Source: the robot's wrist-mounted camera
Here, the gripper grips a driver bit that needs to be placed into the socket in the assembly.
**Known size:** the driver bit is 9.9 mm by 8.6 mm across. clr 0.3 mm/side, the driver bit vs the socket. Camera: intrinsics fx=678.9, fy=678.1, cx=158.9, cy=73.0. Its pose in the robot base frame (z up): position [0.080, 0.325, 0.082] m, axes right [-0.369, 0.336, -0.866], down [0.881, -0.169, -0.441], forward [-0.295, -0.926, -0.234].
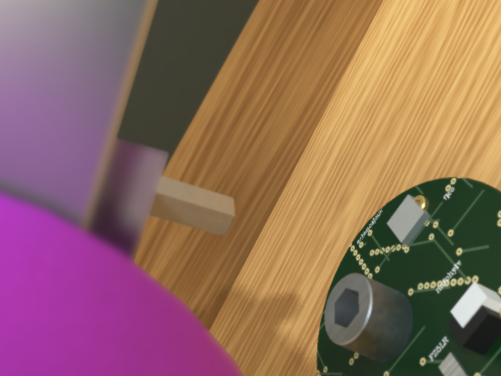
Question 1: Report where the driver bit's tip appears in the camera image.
(226, 216)

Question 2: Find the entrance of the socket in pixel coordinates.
(346, 307)

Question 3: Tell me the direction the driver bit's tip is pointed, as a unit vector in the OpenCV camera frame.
[0.90, 0.32, 0.29]

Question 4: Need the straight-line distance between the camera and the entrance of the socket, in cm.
18.6 cm

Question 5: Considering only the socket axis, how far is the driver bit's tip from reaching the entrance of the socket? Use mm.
40.6 mm

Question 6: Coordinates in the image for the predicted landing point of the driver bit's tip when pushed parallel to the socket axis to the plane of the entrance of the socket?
(365, 281)

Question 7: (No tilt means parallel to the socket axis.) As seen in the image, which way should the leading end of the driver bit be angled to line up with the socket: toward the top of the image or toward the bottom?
bottom

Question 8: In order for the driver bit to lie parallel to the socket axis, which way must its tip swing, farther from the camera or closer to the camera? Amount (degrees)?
2 degrees closer

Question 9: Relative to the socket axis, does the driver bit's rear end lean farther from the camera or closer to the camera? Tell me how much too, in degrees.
2 degrees closer

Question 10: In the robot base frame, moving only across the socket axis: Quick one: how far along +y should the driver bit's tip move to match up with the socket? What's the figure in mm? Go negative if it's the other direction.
-4.3

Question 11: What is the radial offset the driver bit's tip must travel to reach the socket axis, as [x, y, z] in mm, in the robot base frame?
[7.3, -4.3, 0.0]

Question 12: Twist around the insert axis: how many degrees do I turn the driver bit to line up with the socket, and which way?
4°, clockwise

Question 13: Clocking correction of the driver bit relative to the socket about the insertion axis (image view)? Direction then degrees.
CW 4 deg

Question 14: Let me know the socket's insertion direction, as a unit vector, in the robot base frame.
[0.00, 0.00, -1.00]

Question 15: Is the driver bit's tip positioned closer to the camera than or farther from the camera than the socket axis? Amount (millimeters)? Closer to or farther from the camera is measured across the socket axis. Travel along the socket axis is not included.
3.3 mm closer

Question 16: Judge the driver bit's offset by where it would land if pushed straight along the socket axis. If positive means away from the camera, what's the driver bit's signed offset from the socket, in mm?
-3.3 mm

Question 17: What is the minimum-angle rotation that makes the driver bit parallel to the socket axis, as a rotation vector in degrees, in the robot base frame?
[1, -8, 0]

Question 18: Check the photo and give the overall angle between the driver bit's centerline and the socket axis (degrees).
8
